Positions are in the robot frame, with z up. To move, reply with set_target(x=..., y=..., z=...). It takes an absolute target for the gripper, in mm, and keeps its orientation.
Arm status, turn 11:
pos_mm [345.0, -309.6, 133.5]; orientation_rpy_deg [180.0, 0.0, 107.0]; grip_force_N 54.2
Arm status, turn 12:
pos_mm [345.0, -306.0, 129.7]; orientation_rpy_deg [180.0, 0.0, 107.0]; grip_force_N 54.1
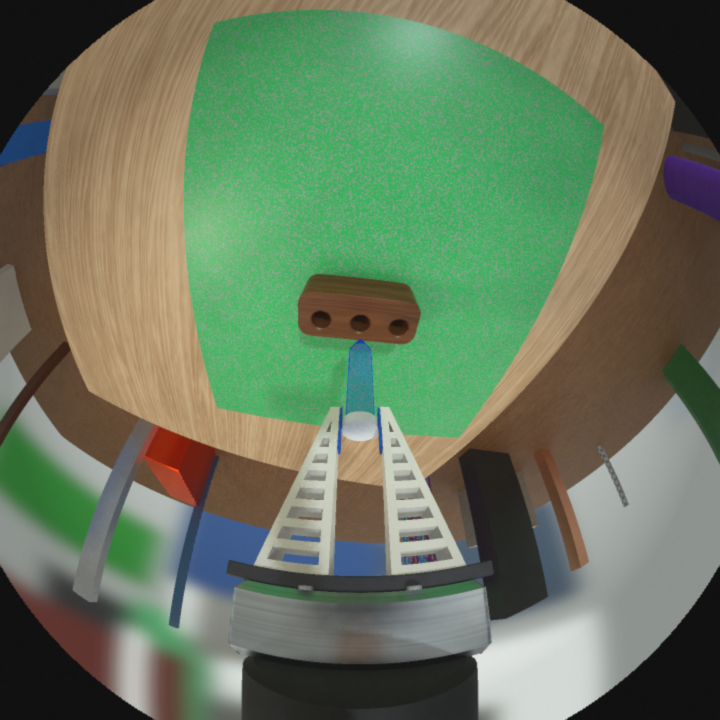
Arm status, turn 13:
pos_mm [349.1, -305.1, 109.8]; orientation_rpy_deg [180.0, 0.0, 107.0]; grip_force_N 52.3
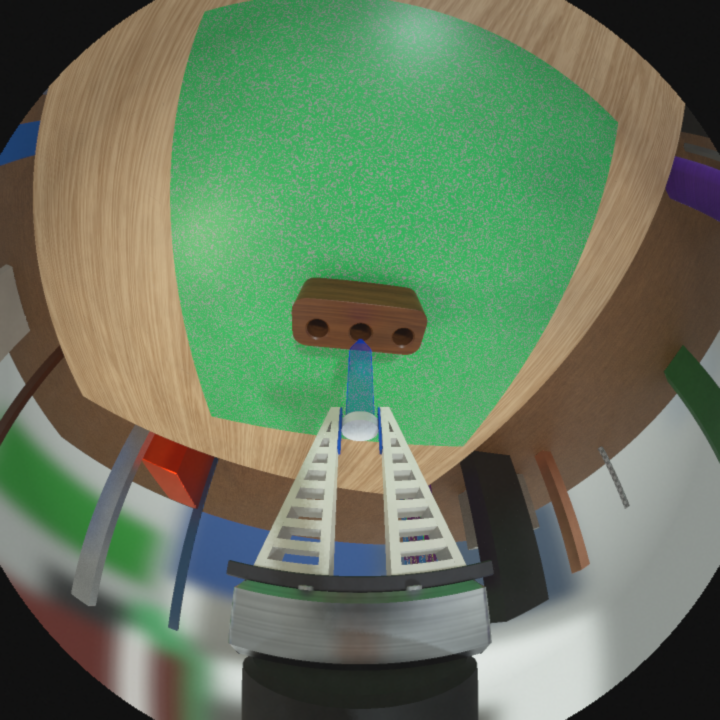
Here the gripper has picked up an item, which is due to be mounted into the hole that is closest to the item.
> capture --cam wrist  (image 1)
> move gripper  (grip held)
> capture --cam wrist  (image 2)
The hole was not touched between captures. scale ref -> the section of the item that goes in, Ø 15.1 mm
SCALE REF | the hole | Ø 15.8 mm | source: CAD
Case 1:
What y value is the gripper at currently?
-305.1
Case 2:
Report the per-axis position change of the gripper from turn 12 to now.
[4.1, 0.9, -19.9]
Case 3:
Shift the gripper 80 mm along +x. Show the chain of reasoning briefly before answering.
Now at [349.1, -305.1, 109.8]
Move by [80.0, 0.0, 0.0]
x: 349.1 + 80.0 = 429.1
y: -305.1 + 0.0 = -305.1
z: 109.8 + 0.0 = 109.8
Answer: set_target(x=429.1, y=-305.1, z=109.8)
